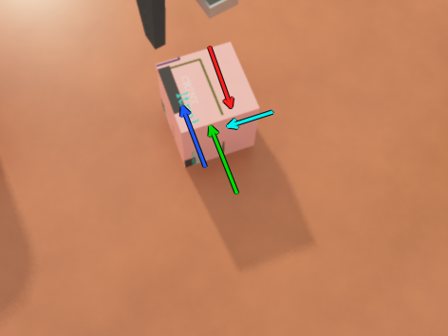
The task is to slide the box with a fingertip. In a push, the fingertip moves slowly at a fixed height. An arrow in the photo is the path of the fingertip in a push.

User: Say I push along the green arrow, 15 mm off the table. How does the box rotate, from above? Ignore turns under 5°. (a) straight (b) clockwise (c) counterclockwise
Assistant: a
